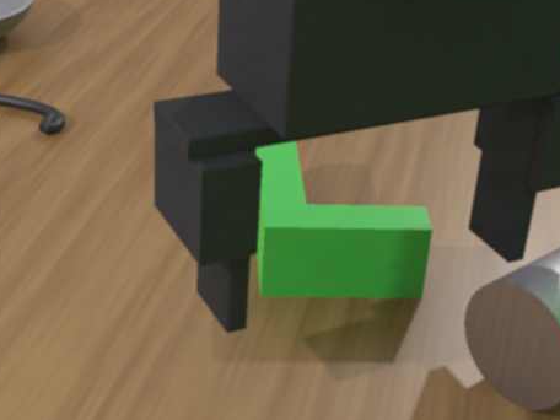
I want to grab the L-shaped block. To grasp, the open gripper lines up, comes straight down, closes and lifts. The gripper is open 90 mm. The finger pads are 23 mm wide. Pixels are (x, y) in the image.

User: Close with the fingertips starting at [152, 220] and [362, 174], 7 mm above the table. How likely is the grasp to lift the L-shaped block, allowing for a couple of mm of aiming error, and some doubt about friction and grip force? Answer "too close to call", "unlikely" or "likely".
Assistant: likely
